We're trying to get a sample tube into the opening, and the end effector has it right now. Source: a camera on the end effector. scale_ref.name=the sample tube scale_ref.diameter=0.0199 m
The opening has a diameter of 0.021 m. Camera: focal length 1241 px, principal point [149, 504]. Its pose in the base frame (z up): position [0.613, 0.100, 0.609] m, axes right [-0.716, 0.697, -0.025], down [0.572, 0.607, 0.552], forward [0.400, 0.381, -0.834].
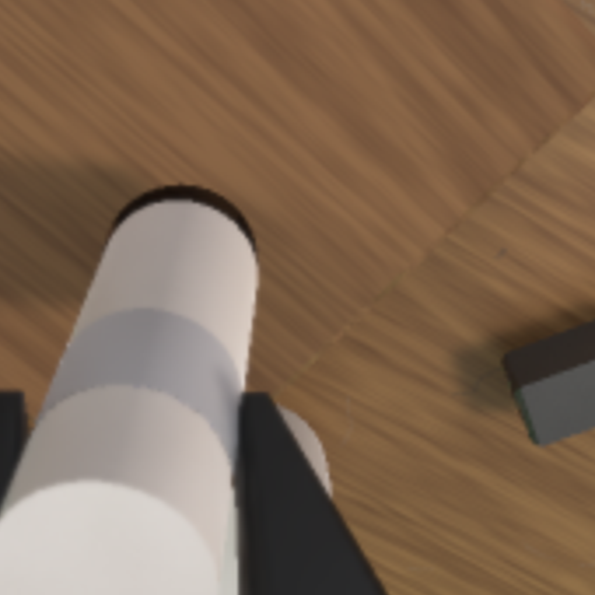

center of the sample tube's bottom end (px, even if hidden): [180, 272]
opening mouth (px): [180, 259]
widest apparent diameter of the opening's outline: 154 px
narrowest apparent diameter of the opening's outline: 144 px
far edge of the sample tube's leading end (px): [179, 336]
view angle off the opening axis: 22°
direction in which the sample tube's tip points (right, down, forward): [0.12, -0.55, 0.83]
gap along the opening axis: 9.9 mm
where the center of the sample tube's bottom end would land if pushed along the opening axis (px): [180, 243]
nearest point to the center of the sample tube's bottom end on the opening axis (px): [179, 289]
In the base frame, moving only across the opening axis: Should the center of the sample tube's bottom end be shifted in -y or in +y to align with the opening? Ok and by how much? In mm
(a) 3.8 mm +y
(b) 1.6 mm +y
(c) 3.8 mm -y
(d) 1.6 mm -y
b
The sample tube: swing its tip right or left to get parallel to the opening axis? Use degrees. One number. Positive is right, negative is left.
-6
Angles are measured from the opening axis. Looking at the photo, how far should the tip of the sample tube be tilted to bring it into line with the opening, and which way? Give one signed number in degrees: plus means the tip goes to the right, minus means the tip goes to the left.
-6°
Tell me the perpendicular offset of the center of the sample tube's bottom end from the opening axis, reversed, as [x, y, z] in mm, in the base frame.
[1.6, 1.6, 0.0]
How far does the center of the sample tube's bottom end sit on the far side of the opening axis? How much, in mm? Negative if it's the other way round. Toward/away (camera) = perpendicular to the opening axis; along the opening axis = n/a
-2.2
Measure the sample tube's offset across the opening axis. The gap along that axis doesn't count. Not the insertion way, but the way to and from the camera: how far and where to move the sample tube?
2.2 mm farther from the camera
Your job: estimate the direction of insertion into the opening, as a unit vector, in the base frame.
[0.00, 0.00, -1.00]
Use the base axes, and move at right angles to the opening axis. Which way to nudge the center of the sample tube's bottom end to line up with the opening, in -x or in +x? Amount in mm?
1.6 mm +x
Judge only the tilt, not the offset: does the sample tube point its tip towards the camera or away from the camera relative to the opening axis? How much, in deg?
0°
